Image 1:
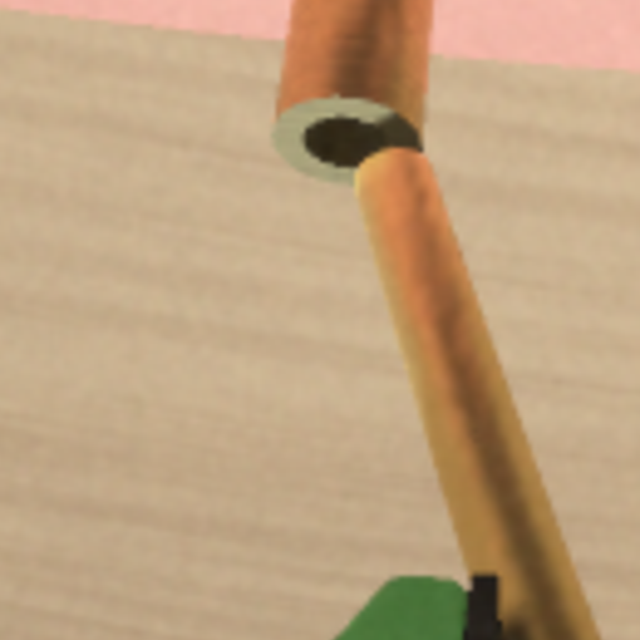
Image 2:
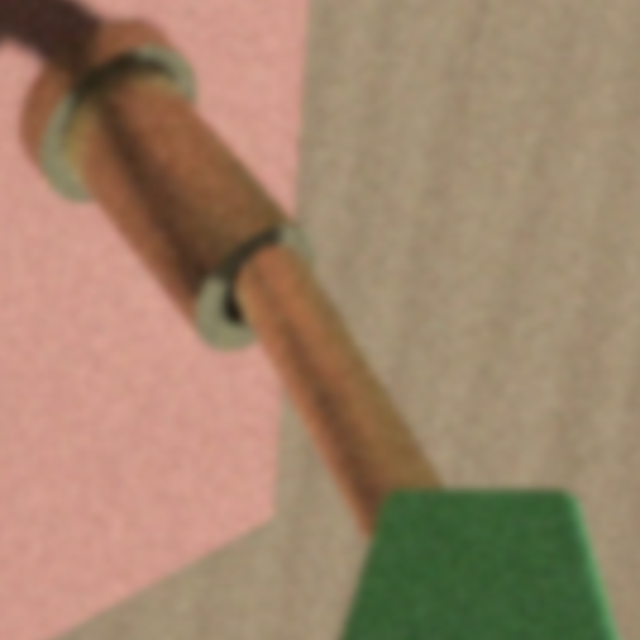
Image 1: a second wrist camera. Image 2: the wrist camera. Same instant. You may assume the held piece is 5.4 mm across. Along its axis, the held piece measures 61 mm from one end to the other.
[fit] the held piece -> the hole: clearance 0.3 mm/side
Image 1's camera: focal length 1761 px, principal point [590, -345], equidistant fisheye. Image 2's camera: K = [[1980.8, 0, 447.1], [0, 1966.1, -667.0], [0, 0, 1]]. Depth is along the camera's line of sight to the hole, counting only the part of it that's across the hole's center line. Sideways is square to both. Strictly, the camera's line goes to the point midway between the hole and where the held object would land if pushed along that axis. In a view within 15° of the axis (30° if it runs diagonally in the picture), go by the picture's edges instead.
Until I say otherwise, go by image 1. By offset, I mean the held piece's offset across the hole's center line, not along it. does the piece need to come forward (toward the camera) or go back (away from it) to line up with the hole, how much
back, 0.8 mm

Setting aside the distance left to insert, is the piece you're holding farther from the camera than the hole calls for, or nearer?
Nearer

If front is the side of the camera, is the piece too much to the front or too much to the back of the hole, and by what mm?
Too much to the front, 0.8 mm.

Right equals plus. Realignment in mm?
-3.3 mm

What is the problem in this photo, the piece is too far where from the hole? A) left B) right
B

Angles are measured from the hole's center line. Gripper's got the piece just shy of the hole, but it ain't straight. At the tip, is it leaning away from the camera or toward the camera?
Away

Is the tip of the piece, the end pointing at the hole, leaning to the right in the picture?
No
